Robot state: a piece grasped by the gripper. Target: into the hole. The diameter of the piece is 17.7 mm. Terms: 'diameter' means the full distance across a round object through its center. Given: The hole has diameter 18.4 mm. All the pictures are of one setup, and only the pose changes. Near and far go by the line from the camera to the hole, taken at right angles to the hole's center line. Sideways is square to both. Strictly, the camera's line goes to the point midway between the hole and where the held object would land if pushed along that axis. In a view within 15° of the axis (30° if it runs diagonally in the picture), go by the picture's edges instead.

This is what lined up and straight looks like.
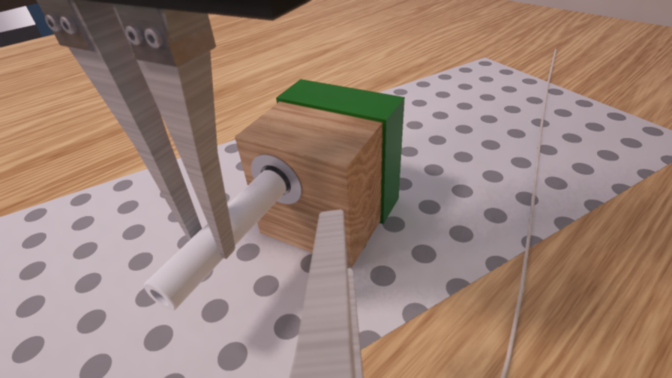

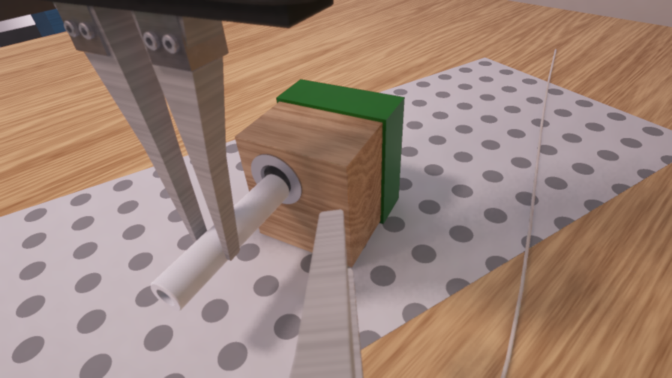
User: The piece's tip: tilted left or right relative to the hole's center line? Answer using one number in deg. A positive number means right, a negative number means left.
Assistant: 1
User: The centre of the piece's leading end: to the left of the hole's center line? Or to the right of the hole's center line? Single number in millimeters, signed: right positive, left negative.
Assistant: 3.1
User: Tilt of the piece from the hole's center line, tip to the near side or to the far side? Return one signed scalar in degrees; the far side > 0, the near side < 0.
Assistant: 1

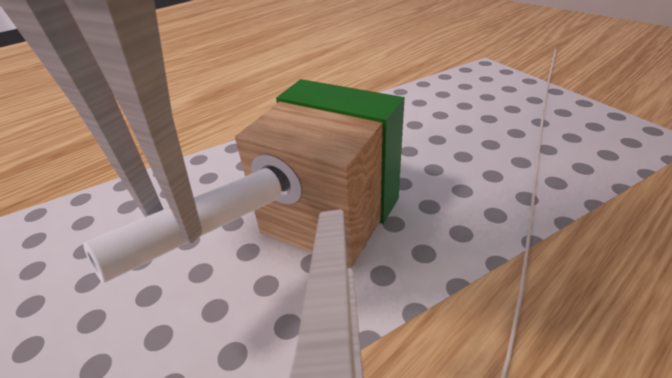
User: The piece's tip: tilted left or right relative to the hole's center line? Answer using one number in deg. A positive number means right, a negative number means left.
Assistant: 18

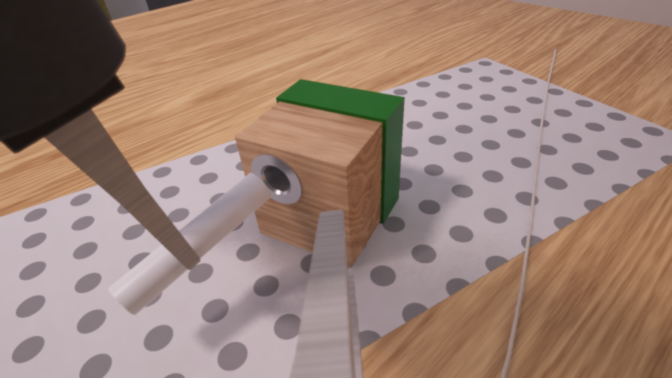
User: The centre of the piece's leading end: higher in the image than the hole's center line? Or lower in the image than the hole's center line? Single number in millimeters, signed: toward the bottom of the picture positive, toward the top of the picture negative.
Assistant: -4.1
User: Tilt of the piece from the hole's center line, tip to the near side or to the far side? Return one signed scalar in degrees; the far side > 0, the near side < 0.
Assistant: -20

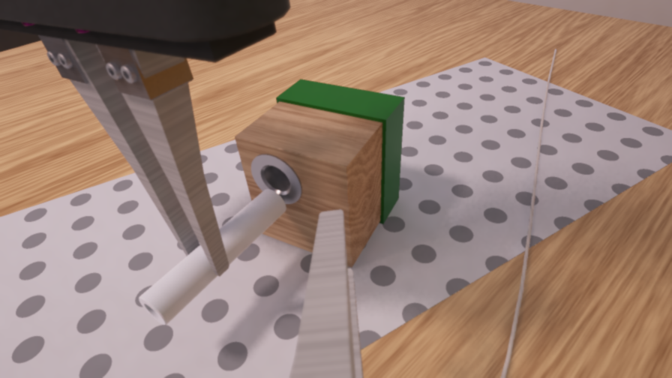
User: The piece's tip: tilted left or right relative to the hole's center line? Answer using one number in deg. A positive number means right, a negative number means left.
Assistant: 4
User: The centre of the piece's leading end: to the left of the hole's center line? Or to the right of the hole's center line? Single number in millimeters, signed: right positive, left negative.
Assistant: 8.1
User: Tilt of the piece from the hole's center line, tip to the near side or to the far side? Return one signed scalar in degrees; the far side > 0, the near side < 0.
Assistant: -3
